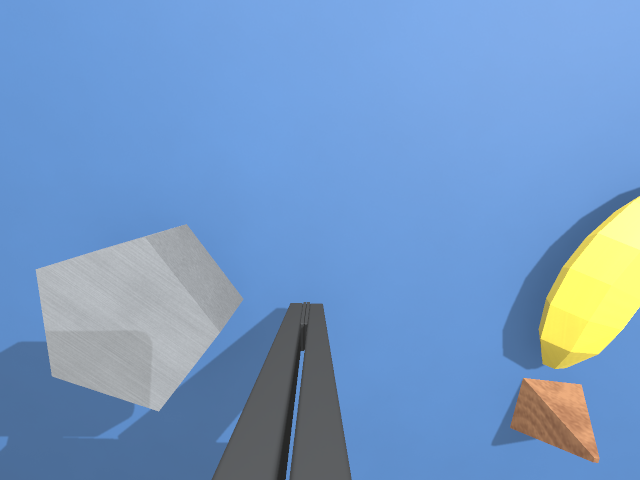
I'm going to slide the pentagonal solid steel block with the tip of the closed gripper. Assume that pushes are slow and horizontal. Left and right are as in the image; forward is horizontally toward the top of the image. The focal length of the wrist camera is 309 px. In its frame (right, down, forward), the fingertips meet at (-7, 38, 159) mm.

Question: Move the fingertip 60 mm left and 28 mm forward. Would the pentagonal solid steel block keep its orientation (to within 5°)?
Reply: No.

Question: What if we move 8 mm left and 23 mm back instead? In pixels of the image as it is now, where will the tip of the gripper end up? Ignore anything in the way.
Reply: (292, 355)

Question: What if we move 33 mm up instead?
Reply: (301, 349)
